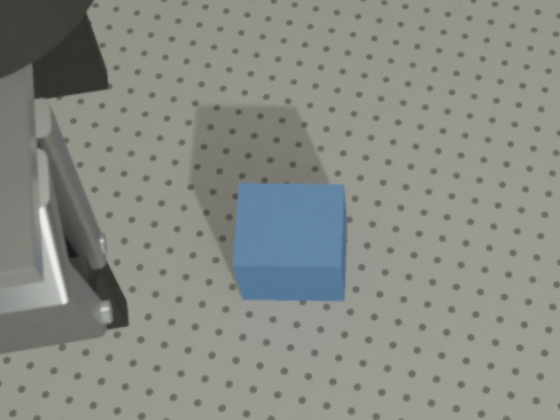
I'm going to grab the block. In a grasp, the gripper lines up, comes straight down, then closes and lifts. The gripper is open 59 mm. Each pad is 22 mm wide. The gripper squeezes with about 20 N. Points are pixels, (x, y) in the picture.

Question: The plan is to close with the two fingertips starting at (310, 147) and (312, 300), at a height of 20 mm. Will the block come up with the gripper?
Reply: Yes.
